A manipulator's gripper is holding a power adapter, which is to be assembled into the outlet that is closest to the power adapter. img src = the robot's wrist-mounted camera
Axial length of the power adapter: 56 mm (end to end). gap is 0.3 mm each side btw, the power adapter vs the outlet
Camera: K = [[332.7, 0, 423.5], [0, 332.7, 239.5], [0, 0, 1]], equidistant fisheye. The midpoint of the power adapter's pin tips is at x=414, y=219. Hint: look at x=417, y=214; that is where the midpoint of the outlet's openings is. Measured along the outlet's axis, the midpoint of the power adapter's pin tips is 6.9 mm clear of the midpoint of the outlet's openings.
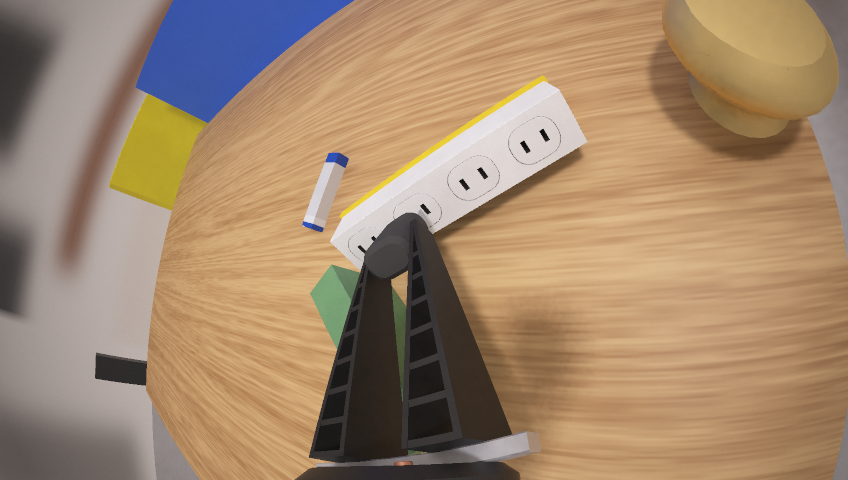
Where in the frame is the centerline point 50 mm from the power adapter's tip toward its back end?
x=391, y=255

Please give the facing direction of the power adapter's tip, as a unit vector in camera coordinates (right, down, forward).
[0.19, -0.39, 0.90]

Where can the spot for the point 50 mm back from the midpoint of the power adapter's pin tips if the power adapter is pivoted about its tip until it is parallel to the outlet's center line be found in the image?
x=403, y=274

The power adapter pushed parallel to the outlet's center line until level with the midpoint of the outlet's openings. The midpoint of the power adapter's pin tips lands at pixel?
x=415, y=213

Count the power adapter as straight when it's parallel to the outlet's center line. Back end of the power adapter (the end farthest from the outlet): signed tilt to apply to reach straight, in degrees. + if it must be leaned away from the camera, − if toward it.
10°

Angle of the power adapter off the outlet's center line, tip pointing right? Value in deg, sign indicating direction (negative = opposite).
8

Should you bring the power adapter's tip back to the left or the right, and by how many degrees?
The left, 8°

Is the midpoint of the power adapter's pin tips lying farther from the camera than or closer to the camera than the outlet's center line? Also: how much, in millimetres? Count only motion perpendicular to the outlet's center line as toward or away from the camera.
closer, 0.5 mm
